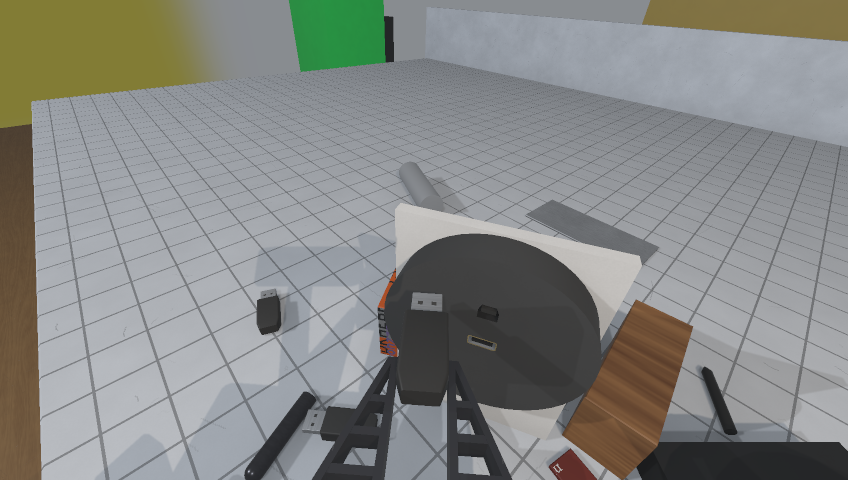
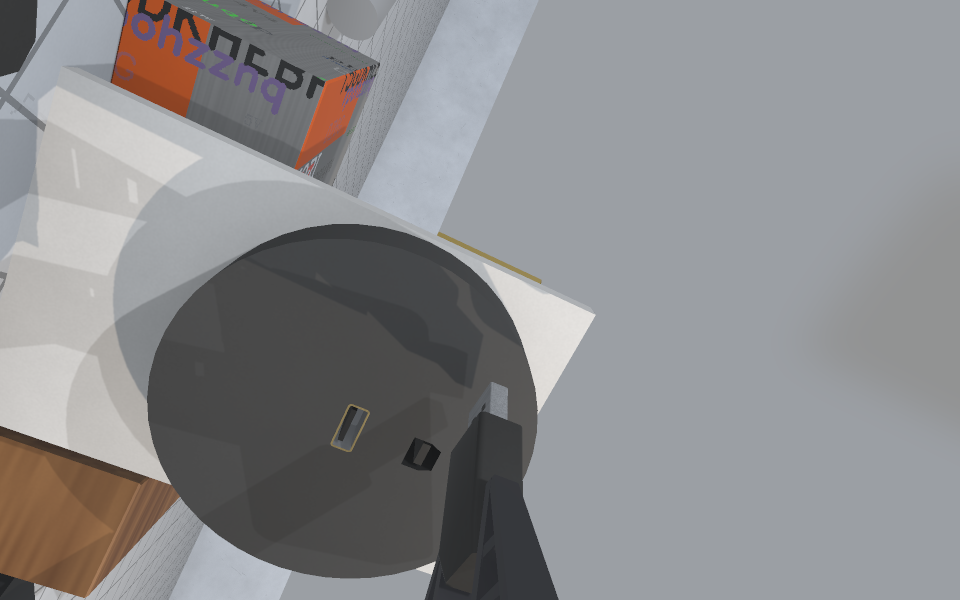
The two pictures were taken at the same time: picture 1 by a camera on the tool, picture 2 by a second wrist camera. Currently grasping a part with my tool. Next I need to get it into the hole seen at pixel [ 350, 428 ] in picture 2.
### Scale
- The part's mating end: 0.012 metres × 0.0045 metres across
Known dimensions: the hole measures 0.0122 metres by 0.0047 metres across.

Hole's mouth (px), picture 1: (481, 343)
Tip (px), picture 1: (427, 296)
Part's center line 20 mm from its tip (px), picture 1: (424, 336)
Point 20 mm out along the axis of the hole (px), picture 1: (470, 381)
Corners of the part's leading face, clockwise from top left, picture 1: (412, 291), (442, 293), (441, 301), (412, 299)
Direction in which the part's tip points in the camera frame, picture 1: [0.05, -0.57, 0.82]
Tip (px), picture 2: (488, 400)
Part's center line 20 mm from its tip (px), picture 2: (484, 468)
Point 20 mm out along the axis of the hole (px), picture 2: (335, 476)
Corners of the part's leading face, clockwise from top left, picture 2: (491, 380), (508, 387), (485, 419), (468, 412)
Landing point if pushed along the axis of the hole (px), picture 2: (486, 387)
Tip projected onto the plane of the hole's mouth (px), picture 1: (432, 286)
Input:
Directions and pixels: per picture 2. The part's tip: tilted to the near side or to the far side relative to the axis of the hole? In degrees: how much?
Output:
17 degrees to the near side
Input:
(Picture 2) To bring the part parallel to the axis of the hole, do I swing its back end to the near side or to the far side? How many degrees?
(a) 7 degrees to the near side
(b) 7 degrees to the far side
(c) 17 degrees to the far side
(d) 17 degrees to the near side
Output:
d
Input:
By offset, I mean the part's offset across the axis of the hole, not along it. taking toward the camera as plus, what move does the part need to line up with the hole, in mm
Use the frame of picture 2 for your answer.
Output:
-14.4 mm
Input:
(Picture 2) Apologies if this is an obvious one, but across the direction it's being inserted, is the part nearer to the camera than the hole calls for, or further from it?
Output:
nearer
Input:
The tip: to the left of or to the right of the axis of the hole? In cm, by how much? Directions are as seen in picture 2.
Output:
3.28 cm right
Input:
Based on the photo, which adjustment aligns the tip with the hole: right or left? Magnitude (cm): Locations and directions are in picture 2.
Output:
3.28 cm left
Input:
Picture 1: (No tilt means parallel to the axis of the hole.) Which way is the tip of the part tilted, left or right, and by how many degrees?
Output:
Left, 17 degrees
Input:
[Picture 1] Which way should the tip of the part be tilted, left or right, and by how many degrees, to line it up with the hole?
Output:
Right, 17 degrees
